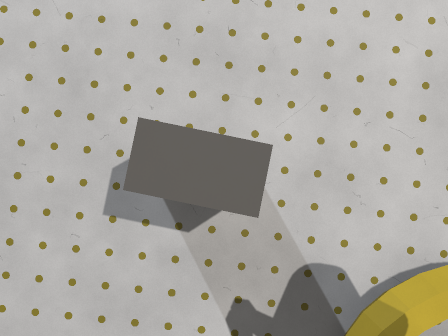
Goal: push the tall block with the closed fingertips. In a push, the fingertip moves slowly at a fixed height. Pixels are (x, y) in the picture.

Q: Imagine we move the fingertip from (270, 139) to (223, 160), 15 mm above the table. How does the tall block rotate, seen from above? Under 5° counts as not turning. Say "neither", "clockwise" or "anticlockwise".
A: clockwise
